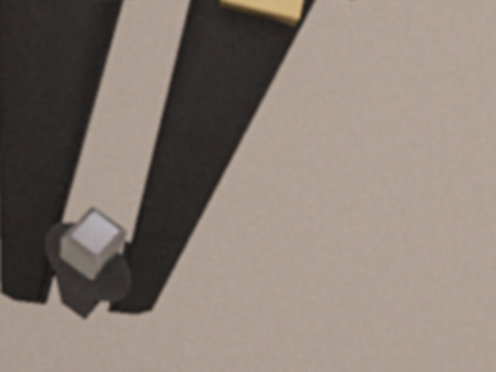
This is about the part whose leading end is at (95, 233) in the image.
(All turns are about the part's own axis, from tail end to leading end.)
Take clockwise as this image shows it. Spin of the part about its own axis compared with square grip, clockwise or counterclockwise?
Clockwise
